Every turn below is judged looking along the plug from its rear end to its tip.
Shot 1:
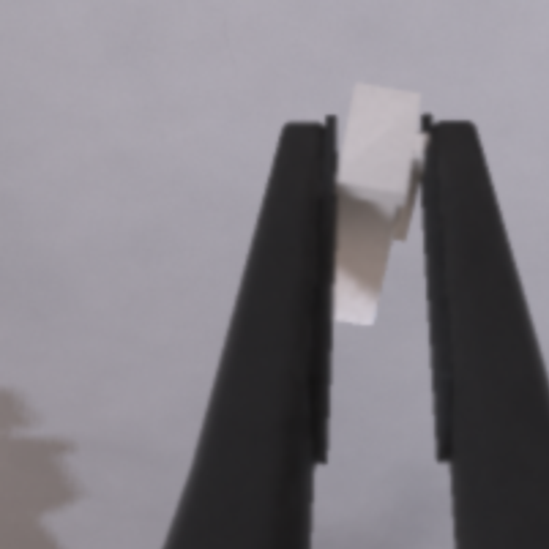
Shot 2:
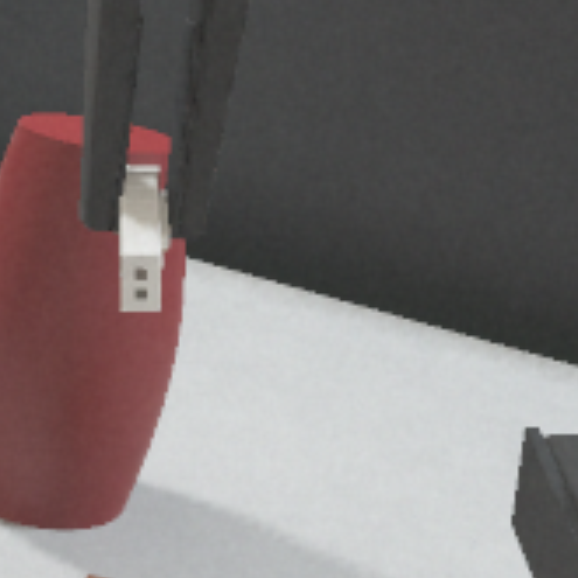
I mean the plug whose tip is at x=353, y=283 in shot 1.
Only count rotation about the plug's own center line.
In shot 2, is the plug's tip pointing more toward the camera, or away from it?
toward
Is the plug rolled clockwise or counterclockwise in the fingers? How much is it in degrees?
8° clockwise
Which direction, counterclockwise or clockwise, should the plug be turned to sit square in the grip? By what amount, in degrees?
8° counterclockwise
